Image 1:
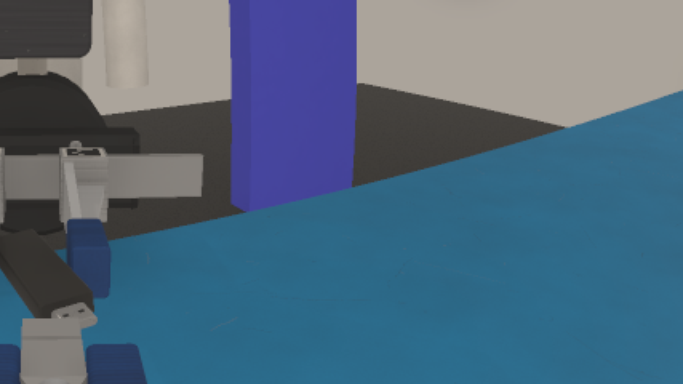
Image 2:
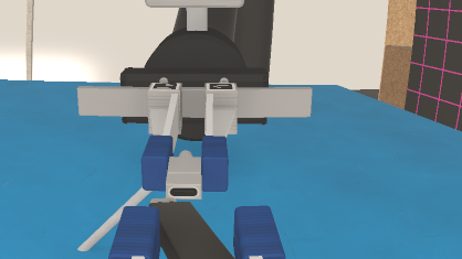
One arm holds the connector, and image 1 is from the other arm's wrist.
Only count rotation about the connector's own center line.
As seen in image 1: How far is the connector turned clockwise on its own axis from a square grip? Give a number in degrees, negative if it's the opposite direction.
-6.2

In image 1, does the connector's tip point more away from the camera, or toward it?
Toward

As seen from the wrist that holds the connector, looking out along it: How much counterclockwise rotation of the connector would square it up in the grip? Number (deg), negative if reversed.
6.2
